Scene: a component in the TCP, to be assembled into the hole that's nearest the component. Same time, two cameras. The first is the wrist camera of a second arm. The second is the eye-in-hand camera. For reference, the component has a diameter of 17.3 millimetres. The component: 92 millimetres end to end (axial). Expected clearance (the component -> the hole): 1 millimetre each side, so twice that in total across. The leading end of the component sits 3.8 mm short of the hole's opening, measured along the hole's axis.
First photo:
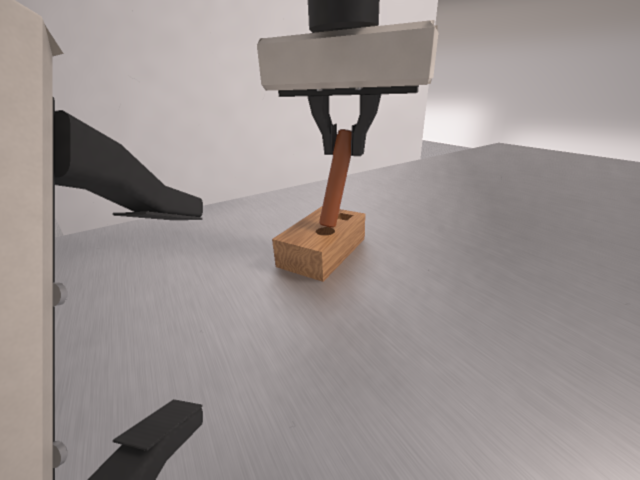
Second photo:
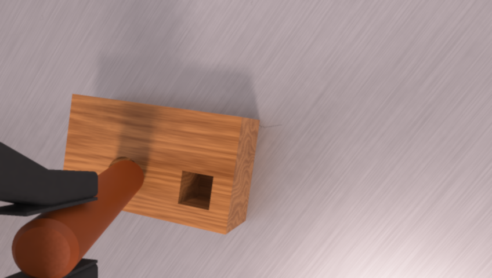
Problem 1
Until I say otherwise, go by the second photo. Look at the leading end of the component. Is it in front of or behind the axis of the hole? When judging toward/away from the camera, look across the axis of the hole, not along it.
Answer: In front

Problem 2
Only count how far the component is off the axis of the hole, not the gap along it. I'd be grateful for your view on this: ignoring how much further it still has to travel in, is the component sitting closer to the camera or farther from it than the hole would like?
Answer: closer

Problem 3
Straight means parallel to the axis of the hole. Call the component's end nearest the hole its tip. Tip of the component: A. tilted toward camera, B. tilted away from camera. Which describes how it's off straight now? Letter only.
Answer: B

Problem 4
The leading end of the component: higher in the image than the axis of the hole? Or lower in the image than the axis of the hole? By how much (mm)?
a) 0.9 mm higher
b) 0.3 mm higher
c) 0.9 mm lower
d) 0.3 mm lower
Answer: c

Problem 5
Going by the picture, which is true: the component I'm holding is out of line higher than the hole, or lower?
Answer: lower
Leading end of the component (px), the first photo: [327, 225]
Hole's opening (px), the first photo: [325, 231]
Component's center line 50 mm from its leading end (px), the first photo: [337, 175]
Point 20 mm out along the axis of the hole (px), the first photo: [324, 212]
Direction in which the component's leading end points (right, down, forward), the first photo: [-0.20, 0.96, 0.18]
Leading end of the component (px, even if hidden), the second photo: [126, 176]
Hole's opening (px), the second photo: [123, 175]
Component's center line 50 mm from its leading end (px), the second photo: [94, 206]
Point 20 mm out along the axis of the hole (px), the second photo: [97, 179]
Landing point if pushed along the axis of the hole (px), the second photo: [131, 176]
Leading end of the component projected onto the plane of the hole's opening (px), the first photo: [327, 229]
